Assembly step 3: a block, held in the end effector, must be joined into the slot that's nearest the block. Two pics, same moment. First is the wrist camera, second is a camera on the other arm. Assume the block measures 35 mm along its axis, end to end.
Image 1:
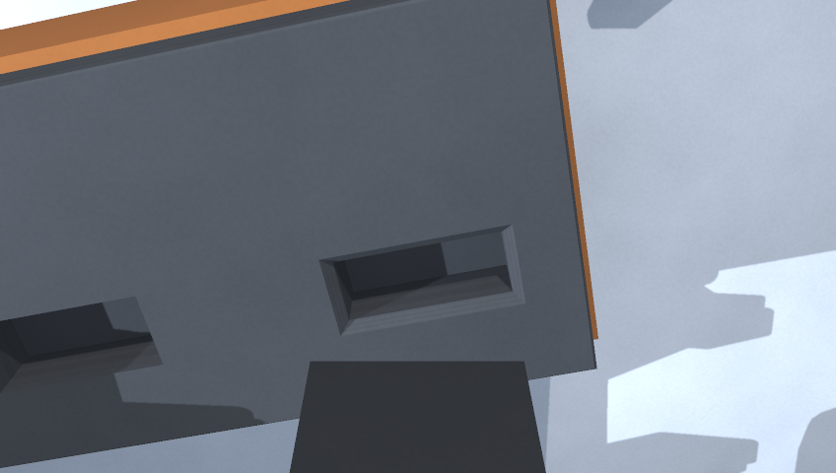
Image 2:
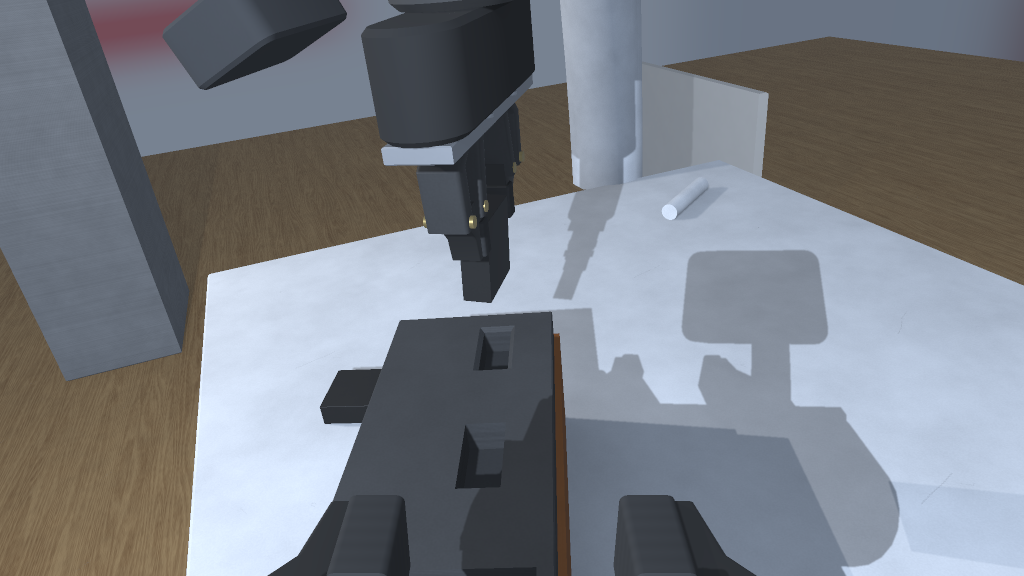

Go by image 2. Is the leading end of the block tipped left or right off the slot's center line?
Left

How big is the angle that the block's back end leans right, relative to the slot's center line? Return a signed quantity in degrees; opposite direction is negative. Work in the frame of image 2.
3

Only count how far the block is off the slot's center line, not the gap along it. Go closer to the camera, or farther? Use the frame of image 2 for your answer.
Farther.

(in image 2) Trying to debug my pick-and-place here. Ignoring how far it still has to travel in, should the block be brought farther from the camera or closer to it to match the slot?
Farther

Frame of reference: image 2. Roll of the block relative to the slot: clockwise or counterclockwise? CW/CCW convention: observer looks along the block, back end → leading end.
Clockwise

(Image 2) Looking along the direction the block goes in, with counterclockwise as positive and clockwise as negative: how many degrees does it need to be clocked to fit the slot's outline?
12°

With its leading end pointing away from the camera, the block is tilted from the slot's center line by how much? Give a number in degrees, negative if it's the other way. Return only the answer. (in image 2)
1

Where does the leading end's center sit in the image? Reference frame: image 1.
[417, 392]

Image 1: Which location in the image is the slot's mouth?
[423, 282]

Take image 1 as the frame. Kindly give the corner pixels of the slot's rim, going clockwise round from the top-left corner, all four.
[331, 267], [503, 236], [513, 296], [348, 325]

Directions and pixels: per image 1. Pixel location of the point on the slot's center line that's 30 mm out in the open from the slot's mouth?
[425, 377]

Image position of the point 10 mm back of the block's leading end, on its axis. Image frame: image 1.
[417, 440]

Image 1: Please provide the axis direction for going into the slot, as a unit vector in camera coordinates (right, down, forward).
[0.00, -0.43, 0.90]

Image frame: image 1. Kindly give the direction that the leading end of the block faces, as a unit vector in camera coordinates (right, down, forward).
[0.00, -0.48, 0.88]

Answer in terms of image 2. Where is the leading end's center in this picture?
[487, 284]

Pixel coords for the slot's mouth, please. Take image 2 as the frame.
[494, 346]

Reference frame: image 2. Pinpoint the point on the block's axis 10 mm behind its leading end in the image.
[486, 263]

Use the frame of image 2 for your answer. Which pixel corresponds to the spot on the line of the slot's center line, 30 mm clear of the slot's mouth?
[487, 288]

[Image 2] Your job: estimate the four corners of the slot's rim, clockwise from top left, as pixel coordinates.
[483, 329], [510, 327], [507, 366], [477, 367]

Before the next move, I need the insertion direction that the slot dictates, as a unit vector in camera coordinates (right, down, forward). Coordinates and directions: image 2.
[0.09, 0.88, 0.47]

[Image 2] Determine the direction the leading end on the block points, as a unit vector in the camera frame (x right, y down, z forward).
[0.04, 0.88, 0.48]

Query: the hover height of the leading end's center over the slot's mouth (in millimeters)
32.8 mm

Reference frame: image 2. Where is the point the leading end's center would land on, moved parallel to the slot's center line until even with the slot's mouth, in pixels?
[495, 348]

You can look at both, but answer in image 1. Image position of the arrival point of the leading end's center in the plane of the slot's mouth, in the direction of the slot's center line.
[417, 285]
